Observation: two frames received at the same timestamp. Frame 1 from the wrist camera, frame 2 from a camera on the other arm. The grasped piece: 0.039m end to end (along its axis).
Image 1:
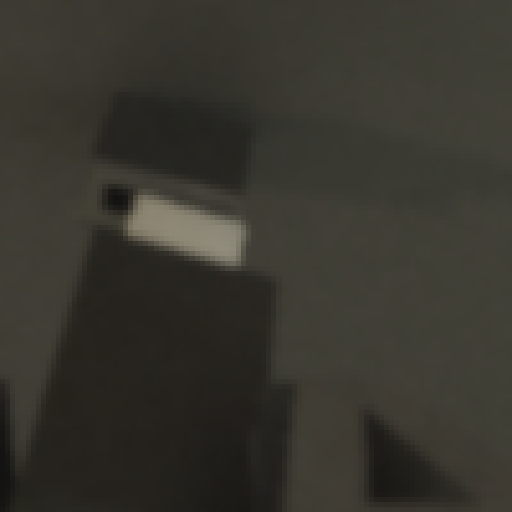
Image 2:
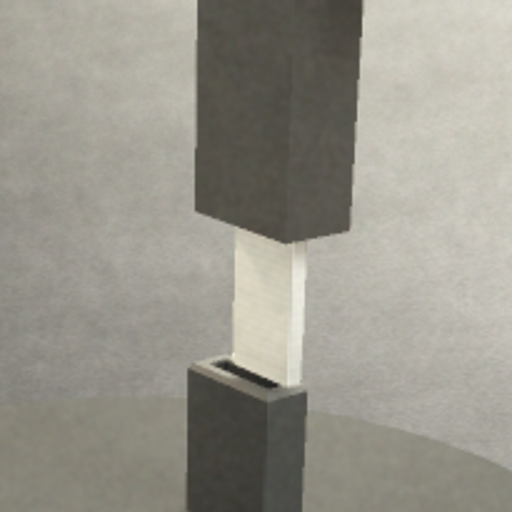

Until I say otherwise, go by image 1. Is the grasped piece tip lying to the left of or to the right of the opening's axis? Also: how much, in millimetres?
right, 2 mm

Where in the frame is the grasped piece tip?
(188, 218)

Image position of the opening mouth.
(158, 212)

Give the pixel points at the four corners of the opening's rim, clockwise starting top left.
(106, 184), (216, 215), (209, 239), (100, 209)

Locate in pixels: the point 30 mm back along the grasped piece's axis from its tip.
(138, 467)

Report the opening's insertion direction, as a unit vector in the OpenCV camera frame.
[0.00, -0.40, 0.92]

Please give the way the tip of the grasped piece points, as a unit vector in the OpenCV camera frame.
[0.00, -0.40, 0.92]

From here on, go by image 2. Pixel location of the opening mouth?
(247, 373)

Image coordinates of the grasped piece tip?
(266, 373)

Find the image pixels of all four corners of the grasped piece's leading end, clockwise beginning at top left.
(231, 363), (245, 359), (301, 383), (287, 387)

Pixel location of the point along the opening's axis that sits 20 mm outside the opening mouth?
(254, 111)

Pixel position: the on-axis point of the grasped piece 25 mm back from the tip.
(278, 35)

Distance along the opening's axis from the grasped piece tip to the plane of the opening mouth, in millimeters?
1 mm

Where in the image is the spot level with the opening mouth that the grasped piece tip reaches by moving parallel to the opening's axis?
(265, 379)

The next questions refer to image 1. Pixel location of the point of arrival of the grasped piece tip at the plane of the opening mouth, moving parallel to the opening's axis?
(188, 215)
